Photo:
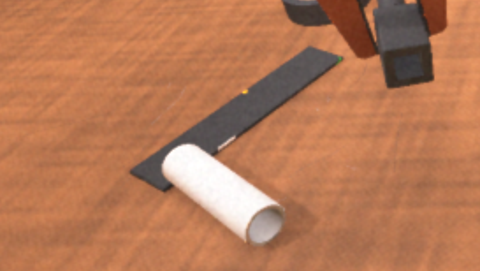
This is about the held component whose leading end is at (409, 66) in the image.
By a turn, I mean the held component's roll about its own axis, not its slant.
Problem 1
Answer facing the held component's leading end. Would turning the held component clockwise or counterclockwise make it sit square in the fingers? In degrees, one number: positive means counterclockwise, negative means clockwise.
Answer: 10
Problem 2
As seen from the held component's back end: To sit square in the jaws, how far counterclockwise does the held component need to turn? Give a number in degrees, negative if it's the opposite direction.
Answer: -10
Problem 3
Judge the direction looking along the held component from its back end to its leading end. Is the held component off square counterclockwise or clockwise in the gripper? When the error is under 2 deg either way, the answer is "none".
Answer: Counterclockwise
